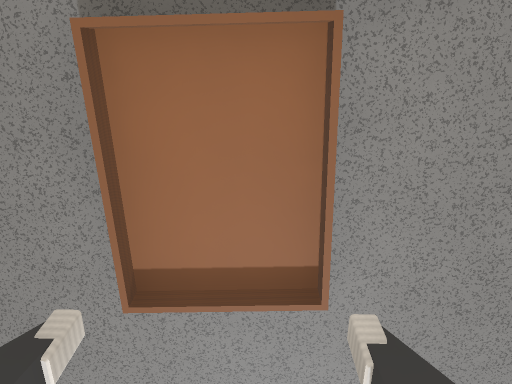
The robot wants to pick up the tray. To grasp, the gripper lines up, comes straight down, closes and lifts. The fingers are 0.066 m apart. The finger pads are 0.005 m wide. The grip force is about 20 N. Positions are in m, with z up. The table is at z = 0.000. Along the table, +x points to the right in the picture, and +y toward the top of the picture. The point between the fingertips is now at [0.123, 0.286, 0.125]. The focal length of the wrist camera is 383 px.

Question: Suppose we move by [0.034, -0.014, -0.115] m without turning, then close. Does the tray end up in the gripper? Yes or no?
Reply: Yes

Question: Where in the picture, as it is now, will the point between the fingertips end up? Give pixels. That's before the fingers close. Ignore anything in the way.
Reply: [302, 201]

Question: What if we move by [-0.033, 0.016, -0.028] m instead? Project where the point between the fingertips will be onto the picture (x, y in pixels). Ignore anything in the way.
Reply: [116, 216]

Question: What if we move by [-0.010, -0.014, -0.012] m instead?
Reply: [186, 335]

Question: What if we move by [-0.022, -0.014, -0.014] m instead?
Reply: [148, 329]

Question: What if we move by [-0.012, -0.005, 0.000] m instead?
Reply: [170, 341]

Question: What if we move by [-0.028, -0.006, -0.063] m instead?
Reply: [163, 231]
